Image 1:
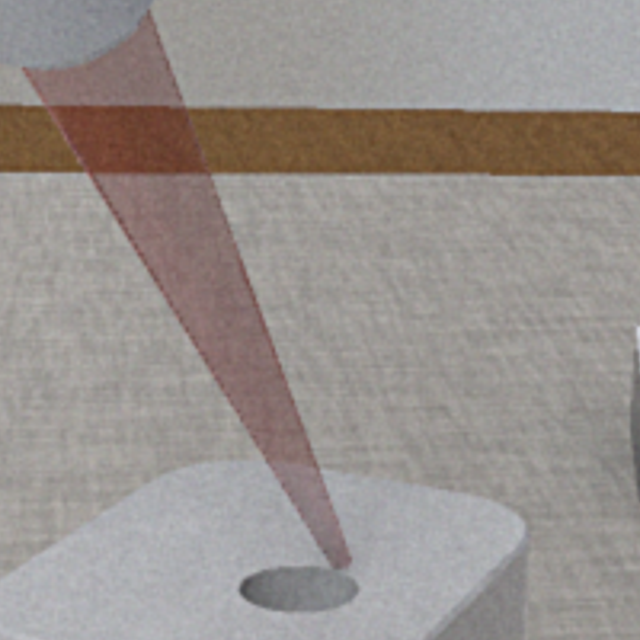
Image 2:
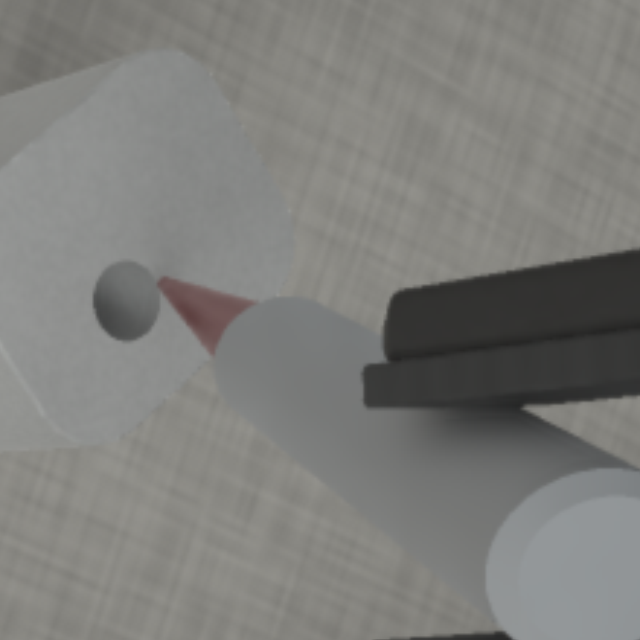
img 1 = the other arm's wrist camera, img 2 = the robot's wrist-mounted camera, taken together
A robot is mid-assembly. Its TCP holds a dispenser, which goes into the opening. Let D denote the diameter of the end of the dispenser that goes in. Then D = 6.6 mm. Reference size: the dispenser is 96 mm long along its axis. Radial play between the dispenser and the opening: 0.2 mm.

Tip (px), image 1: (341, 561)
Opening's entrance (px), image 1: (299, 588)
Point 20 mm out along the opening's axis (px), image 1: (297, 253)
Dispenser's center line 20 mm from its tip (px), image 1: (226, 325)
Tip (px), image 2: (165, 284)
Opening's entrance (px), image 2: (126, 301)
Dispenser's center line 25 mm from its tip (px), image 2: (229, 326)
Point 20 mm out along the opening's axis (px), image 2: (300, 273)
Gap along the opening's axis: 0.5 mm
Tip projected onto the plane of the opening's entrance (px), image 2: (160, 284)
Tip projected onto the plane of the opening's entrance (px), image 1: (341, 569)

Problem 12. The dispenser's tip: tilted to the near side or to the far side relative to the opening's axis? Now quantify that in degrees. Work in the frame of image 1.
26.7° to the far side

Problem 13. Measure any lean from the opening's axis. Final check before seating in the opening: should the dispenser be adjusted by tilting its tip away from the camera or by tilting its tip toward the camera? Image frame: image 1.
It should be adjusted by tilting its tip 26.7° toward the camera.

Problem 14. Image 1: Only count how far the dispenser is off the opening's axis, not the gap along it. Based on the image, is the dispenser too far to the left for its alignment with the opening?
No

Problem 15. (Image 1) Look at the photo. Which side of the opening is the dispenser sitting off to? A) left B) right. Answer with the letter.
B

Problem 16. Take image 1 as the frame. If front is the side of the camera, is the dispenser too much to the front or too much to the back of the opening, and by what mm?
Too much to the back, 3.0 mm.

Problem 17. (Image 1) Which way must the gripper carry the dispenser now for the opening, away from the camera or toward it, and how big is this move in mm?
Toward the camera, 3.0 mm.

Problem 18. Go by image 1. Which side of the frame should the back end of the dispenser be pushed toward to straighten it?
Right

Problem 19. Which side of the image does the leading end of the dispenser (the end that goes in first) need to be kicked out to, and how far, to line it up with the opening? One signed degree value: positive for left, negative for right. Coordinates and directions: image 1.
18.0°

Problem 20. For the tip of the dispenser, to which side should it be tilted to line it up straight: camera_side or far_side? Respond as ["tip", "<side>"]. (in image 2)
["tip", "camera_side"]

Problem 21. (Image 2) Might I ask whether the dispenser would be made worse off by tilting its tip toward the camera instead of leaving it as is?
No

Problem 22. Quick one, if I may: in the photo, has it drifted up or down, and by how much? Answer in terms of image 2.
Up, 0.9 mm

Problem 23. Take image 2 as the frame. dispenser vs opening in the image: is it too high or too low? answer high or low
high

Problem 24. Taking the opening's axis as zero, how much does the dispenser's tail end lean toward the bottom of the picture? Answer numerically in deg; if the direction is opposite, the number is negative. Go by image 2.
9.3
